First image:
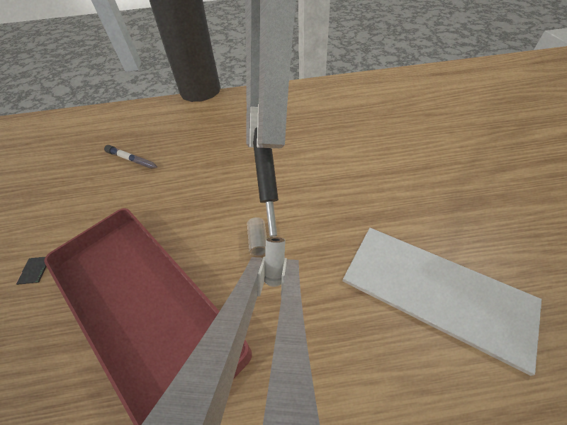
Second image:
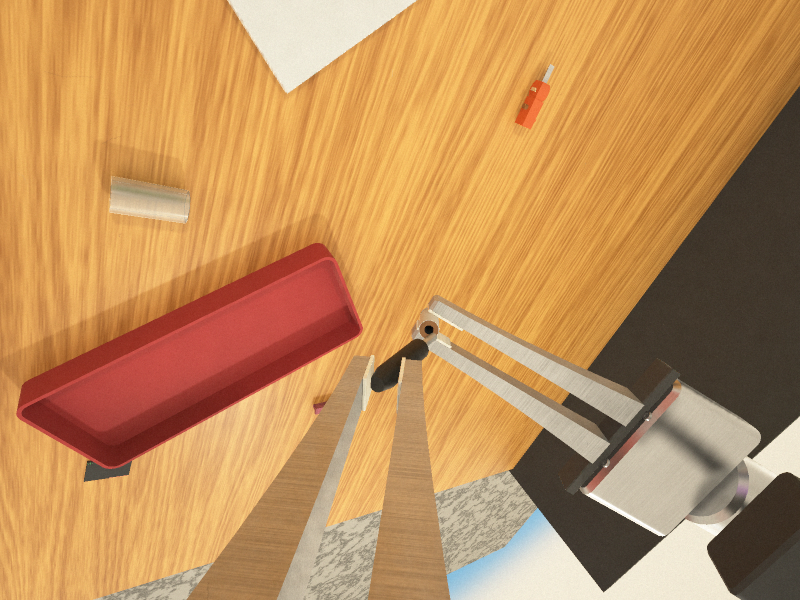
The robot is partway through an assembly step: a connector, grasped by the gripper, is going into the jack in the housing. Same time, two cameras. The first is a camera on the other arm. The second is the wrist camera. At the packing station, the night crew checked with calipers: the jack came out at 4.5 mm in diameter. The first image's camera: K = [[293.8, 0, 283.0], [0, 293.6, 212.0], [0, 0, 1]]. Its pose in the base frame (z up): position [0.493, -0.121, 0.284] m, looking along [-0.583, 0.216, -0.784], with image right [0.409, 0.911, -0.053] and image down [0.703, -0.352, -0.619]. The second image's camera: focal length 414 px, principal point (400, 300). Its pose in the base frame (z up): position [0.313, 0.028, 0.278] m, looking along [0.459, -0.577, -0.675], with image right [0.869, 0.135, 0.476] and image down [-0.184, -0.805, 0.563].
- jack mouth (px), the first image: (275, 239)
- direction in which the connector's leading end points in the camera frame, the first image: [0.13, 0.98, -0.13]
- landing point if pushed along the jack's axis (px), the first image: (273, 241)
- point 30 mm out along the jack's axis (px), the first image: (278, 180)
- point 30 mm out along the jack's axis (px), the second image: (428, 353)
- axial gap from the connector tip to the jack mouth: 3 mm
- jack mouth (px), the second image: (428, 329)
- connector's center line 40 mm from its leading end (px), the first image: (264, 159)
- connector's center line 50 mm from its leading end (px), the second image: (384, 377)
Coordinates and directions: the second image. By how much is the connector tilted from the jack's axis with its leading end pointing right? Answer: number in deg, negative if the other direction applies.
+22
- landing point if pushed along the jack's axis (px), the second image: (433, 334)
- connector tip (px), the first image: (273, 236)
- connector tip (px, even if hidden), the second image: (433, 336)
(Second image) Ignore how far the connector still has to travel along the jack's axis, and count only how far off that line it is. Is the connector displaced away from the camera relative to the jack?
Yes
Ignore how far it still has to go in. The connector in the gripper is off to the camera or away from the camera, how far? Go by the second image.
Away from the camera, 2 mm.
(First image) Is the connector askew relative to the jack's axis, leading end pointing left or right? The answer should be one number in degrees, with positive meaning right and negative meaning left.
+9
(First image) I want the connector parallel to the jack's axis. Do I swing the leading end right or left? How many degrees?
left, 9°
